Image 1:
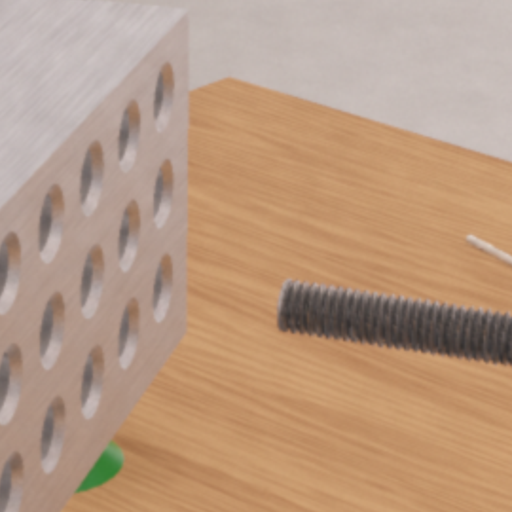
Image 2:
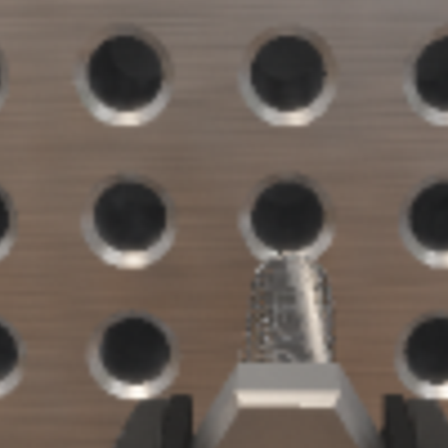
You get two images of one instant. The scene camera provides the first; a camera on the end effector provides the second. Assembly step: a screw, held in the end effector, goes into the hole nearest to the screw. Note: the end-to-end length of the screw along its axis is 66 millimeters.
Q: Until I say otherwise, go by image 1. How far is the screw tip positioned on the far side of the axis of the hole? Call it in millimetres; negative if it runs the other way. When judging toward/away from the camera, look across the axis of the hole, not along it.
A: 0
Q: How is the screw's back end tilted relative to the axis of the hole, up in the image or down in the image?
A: down
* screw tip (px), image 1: (283, 304)
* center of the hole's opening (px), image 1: (92, 281)
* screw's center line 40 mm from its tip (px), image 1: (464, 332)
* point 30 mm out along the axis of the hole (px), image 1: (224, 297)
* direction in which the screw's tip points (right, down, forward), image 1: [-0.96, -0.13, 0.24]
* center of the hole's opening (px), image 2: (287, 220)
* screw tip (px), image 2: (290, 290)
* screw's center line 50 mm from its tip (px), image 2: (288, 420)
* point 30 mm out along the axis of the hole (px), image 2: (289, 265)
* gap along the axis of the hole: 43 mm
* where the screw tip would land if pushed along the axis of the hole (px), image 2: (287, 221)
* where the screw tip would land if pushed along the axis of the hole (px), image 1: (92, 281)
